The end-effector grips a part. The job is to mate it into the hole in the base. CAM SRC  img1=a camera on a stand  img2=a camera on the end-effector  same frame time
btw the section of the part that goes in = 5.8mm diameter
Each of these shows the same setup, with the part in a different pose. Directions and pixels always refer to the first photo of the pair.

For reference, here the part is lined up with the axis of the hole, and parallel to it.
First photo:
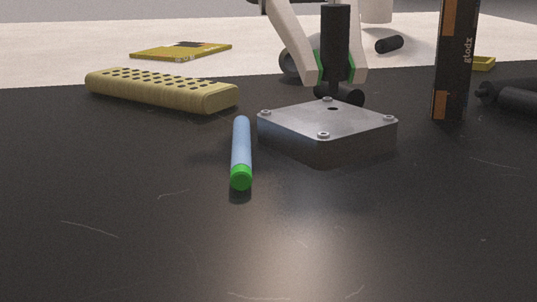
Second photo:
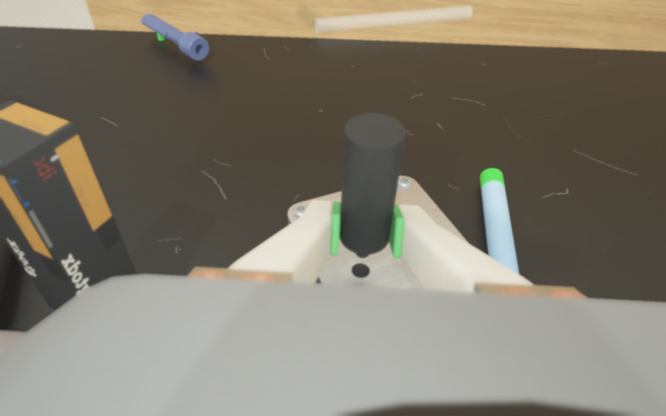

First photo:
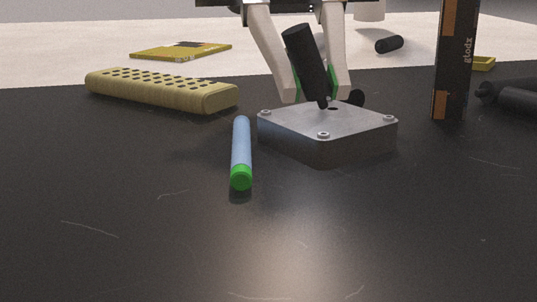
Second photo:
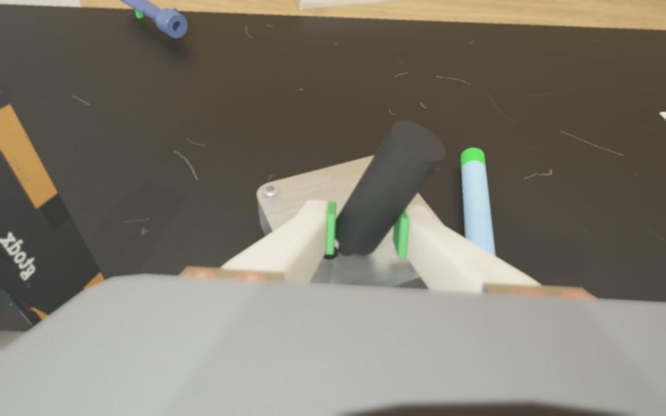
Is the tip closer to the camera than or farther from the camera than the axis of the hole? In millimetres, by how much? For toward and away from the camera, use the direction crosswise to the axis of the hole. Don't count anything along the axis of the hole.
Closer, 1.5 mm

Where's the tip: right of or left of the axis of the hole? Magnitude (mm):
Left, 5.0 mm

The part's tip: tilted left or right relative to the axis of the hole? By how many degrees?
Right, 20 deg
